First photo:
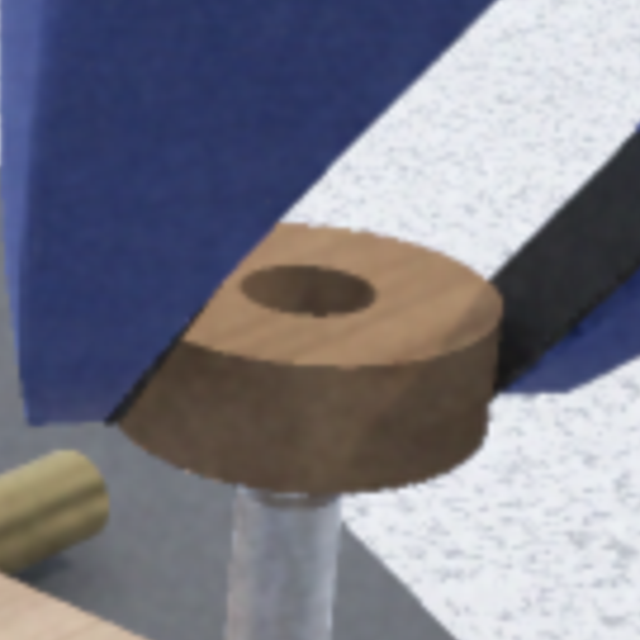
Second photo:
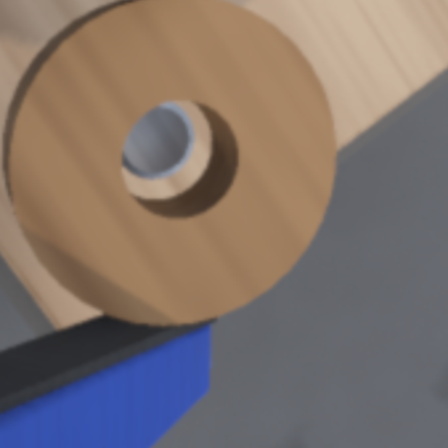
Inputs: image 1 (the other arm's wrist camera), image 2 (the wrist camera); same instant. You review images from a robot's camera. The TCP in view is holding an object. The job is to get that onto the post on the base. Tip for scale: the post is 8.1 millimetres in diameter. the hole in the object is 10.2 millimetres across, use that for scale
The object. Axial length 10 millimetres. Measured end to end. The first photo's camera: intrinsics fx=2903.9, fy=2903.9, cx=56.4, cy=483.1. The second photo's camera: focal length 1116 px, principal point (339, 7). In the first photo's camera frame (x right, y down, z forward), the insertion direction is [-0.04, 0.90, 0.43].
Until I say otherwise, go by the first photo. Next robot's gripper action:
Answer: Move the object 0.0009 m further from the camera. Then guide it straight on.
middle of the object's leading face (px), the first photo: (297, 414)
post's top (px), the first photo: (291, 478)
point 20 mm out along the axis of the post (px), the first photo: (312, 231)
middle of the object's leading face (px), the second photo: (158, 145)
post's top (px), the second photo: (156, 139)
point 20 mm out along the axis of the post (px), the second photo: (202, 168)
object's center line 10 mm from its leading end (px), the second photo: (181, 159)
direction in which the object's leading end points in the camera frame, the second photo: [-0.35, -0.01, 0.94]
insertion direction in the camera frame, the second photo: [-0.34, -0.01, 0.94]
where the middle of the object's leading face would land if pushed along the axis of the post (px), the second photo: (147, 138)
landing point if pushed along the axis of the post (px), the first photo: (291, 483)
